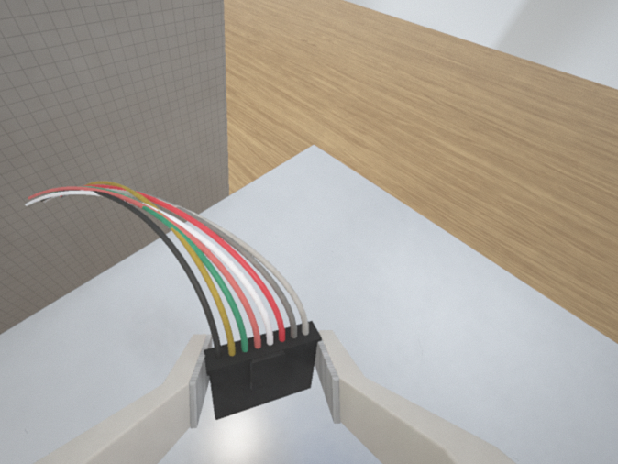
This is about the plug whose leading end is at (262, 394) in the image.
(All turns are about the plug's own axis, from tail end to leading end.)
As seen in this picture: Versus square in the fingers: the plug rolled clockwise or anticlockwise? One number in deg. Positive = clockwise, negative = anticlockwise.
-16

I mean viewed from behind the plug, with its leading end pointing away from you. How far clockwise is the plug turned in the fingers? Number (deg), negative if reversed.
-16

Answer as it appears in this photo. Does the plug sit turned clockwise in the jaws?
No

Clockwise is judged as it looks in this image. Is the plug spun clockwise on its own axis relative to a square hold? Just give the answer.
No
